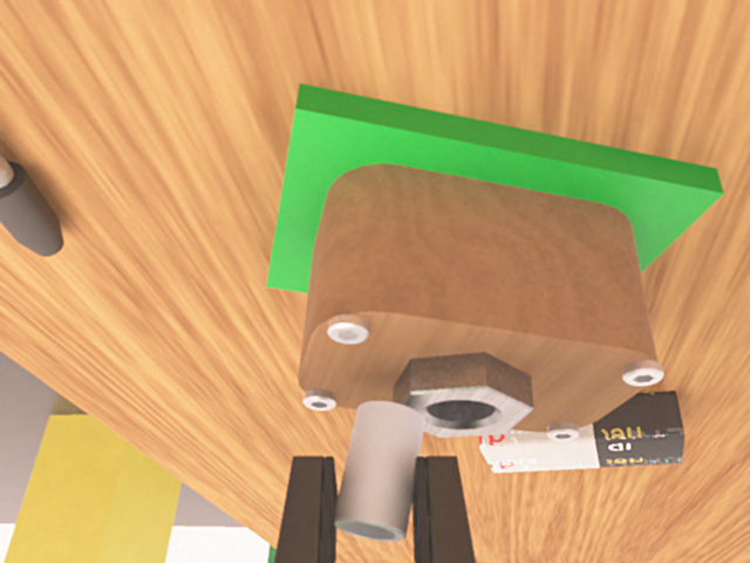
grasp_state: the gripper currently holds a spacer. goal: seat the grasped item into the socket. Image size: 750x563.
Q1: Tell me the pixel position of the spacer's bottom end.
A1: (390, 416)

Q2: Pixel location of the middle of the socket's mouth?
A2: (460, 415)

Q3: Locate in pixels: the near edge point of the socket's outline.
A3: (462, 402)

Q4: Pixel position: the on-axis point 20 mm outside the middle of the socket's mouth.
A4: (463, 525)

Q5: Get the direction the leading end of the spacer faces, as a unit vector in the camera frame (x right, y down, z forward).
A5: [0.19, -0.82, 0.54]

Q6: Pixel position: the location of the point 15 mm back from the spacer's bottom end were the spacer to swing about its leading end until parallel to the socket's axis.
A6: (387, 497)

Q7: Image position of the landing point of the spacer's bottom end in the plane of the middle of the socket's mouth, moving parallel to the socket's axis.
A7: (391, 410)

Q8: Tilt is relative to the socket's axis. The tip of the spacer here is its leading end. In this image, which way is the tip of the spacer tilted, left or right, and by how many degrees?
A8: Right, 8 degrees

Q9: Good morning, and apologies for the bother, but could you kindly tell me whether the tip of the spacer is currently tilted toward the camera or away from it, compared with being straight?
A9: Away

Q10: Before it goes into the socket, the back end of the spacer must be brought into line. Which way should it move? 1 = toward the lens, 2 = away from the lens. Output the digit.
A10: 2

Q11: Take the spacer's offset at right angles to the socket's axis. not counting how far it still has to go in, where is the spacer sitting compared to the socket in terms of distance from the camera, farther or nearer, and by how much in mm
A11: nearer, 2 mm

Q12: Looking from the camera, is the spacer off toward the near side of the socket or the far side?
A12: Near side
